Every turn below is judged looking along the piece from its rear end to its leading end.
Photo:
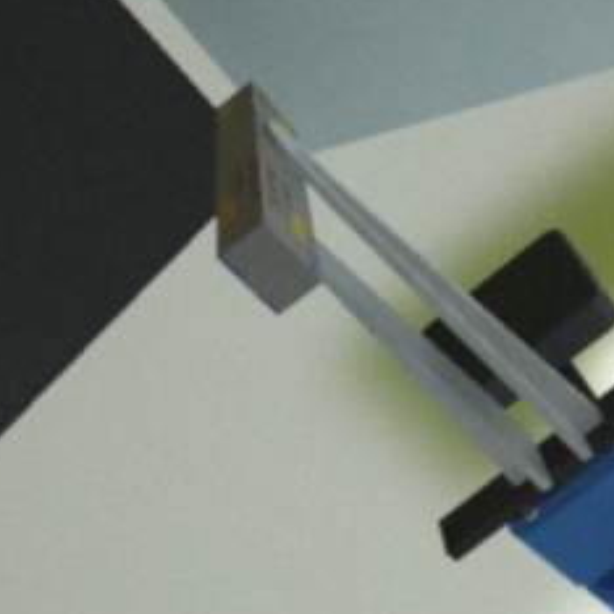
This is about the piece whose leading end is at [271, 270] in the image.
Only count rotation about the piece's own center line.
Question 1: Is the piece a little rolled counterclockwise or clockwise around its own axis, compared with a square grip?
Counterclockwise
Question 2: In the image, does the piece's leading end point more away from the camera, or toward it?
Toward
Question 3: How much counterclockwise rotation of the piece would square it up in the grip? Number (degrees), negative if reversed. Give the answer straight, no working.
-4
